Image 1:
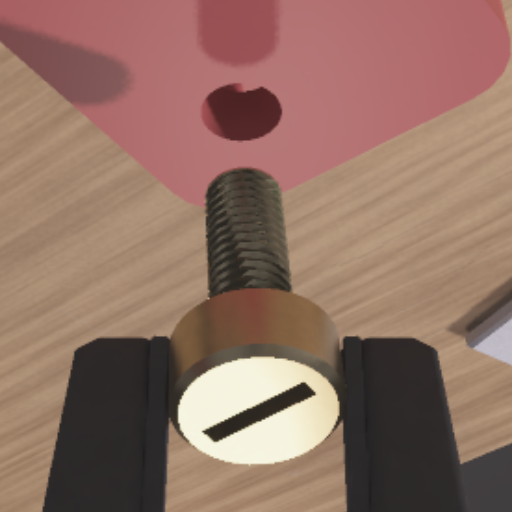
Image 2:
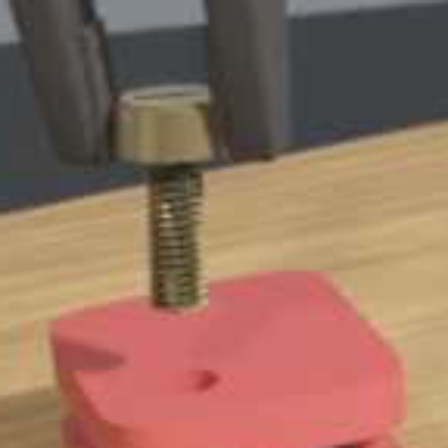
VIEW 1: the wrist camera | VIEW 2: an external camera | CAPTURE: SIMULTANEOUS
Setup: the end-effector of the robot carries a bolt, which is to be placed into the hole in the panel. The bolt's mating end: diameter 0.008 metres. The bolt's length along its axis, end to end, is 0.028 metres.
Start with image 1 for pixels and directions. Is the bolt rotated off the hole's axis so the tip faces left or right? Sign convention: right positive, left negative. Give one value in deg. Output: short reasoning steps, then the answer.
Tip at (243, 195)
20 mm back along its center line: (253, 340)
If it were straight, that would be at (246, 357)
The difference has a component of 7.4 px right
At about 11.16 px/mm, that's 7.4 / 11.16 = 0.7 mm
Its back end leans asin(0.7 / 20) = 2° that way, so its tip points left
So: -2

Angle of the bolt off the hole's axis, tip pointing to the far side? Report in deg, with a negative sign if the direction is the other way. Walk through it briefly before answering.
Tip at (243, 195)
20 mm back along its center line: (253, 340)
If it were straight, that would be at (246, 357)
The difference has a component of 16.1 px to the near side
At about 6.65 px/mm, that's 16.1 / 6.65 = 2.4 mm
Its back end leans asin(2.4 / 20) = 7° that way, so its tip points to the far side
So: 7

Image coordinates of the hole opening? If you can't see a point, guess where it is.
(241, 112)

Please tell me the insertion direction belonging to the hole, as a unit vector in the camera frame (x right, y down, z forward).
[-0.02, -0.71, 0.71]

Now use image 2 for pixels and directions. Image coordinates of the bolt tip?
(178, 306)

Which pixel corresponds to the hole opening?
(188, 381)

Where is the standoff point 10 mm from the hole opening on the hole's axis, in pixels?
(180, 313)

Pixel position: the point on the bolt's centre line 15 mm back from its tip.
(175, 196)

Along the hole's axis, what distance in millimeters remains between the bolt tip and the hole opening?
11.2 mm

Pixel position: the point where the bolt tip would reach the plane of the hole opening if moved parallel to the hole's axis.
(186, 383)

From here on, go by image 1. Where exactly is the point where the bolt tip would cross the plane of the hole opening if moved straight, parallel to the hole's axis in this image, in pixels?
(241, 117)

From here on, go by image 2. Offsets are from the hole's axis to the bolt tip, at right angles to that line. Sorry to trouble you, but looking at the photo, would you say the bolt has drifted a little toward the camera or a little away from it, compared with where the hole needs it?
toward
